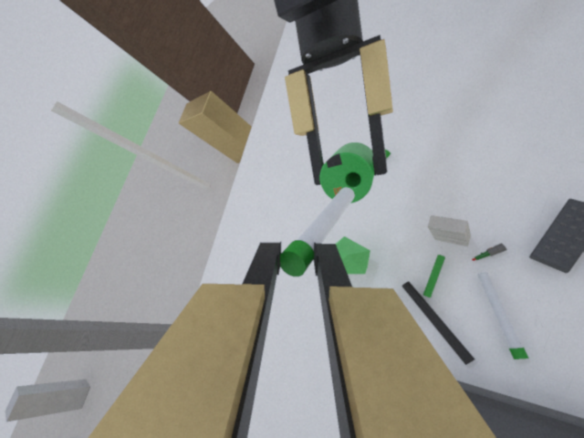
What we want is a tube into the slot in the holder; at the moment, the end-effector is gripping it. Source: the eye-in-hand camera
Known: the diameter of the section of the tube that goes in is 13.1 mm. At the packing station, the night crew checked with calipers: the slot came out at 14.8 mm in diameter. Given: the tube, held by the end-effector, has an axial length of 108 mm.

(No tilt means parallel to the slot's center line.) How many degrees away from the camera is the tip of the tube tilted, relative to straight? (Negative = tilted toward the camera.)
-3°
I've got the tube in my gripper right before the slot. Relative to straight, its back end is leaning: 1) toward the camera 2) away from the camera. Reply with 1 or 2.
2
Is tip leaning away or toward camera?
toward
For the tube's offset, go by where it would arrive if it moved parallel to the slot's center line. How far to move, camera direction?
5 mm toward the camera.
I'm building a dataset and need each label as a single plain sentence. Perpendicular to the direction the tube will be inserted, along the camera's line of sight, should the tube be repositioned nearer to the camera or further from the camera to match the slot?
It should be repositioned nearer to the camera.
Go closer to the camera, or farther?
Closer.
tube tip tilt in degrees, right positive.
6
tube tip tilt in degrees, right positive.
6
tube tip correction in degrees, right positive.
-6
